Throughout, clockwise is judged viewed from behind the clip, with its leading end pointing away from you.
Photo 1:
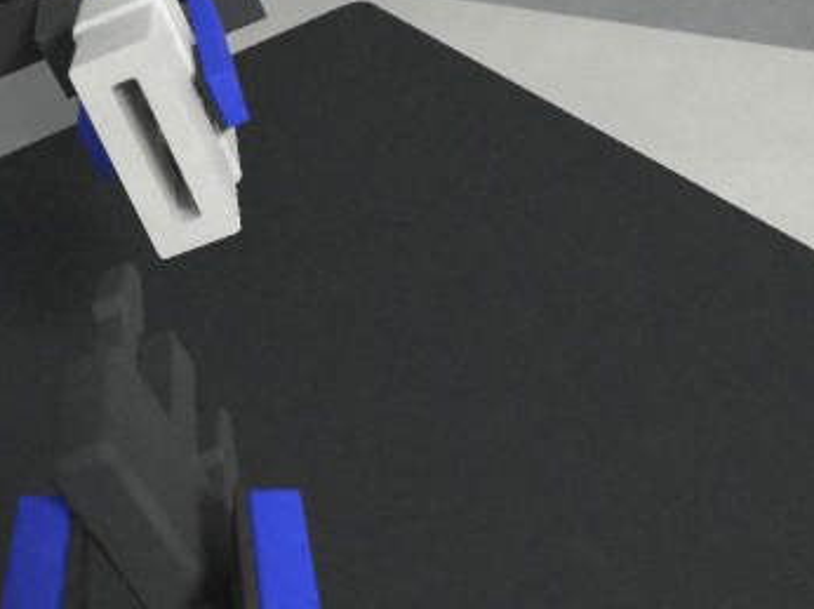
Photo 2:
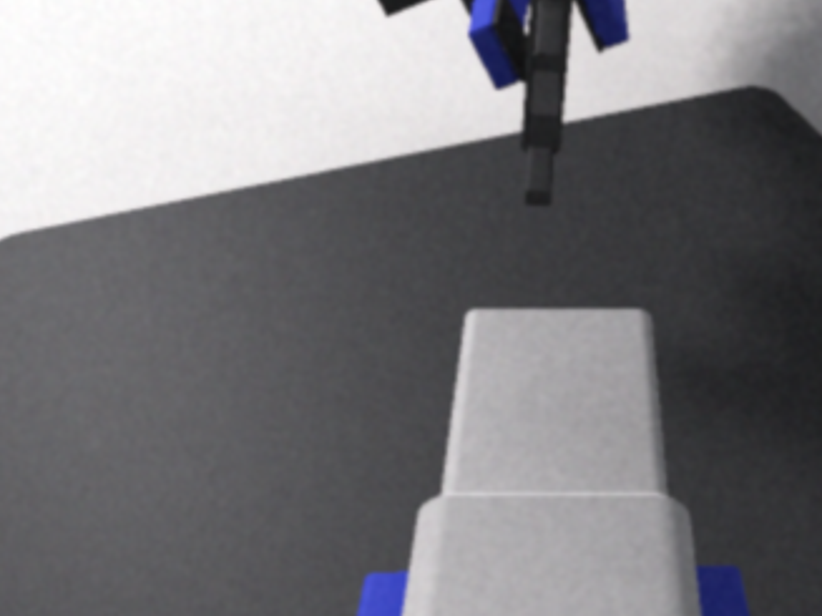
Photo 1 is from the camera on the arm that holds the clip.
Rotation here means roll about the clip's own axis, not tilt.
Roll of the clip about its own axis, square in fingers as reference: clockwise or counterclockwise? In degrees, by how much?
28° counterclockwise

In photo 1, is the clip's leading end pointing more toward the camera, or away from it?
Away
